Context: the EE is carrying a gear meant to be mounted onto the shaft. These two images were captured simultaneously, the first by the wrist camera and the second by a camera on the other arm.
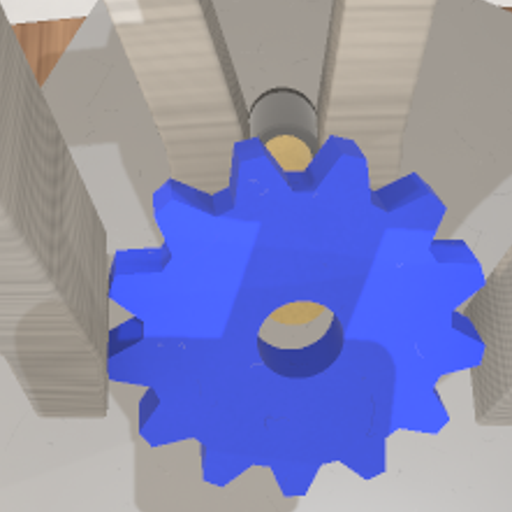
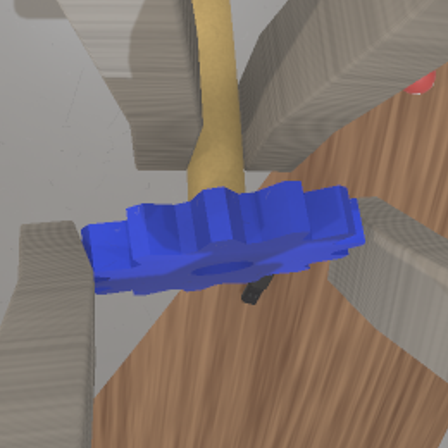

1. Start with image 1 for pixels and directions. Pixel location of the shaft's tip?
x=293, y=292
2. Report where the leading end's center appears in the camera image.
x=292, y=313
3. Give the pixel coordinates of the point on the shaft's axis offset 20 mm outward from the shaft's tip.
x=296, y=359
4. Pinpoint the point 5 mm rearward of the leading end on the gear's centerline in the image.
x=297, y=329
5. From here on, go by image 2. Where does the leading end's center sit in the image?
x=215, y=225
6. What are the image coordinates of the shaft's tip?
x=217, y=206
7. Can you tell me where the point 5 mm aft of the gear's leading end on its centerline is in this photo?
x=219, y=251
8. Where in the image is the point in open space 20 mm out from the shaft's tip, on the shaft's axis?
x=221, y=312
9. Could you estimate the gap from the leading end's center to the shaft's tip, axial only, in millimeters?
3
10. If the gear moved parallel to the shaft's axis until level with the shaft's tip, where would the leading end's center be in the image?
x=214, y=208
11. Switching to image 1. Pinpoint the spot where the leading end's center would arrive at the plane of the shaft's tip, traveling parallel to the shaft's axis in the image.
x=292, y=302
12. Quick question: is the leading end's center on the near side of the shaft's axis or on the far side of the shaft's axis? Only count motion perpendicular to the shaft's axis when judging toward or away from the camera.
Far side
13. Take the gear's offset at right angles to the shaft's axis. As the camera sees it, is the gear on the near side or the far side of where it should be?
the far side
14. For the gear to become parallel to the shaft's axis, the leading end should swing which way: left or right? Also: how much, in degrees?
7 deg right
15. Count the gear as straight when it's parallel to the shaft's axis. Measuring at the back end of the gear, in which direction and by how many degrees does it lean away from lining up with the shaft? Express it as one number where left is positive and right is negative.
-7°
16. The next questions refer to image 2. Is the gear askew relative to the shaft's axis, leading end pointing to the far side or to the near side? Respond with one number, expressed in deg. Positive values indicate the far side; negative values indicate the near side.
-2
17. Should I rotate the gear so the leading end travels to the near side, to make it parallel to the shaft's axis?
No
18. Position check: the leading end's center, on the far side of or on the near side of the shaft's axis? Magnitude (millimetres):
2 mm to the far side
